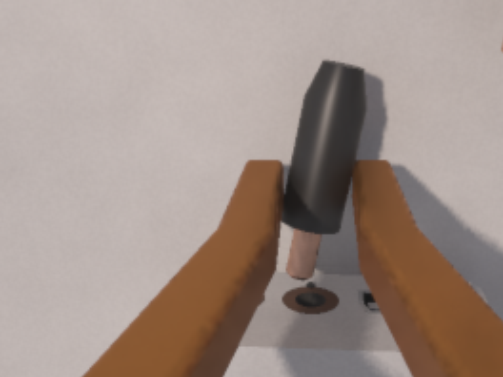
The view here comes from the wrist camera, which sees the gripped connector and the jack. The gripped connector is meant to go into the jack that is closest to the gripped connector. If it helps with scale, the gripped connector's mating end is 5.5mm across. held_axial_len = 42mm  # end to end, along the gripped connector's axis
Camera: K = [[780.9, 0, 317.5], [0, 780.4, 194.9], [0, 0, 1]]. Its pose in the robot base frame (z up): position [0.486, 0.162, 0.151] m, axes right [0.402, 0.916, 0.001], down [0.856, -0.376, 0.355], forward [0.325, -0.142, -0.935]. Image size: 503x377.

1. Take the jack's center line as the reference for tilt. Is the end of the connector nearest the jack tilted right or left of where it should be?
left

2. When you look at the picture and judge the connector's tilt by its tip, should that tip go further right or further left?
The tip should go further right.

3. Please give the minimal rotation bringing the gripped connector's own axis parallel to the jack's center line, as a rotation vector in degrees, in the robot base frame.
[3, 6, 9]

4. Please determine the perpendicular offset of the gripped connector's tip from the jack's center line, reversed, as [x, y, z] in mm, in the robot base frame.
[1.1, 2.3, 0.0]

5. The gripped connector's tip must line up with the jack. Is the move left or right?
right

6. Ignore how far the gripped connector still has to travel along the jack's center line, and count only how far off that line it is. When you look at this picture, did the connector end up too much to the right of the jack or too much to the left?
left

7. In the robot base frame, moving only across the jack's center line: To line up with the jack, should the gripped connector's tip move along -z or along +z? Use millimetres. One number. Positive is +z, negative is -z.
0.0

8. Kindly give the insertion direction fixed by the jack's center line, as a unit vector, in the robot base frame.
[0.90, -0.44, 0.00]

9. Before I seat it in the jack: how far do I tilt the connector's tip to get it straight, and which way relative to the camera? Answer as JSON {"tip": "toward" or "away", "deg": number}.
{"tip": "away", "deg": 6}

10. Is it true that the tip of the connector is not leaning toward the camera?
No
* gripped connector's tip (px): (298, 276)
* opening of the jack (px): (310, 299)
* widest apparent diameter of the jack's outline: 31 px
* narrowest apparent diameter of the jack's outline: 15 px
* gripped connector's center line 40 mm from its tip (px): (341, 74)
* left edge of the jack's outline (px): (294, 299)
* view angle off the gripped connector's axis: 70 degrees
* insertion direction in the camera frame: [-0.04, 0.93, 0.35]
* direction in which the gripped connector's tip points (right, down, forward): [-0.20, 0.95, 0.24]
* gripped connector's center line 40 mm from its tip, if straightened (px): (305, 74)
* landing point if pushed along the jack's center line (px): (297, 299)
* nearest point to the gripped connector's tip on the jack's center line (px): (311, 276)
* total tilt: 11 degrees
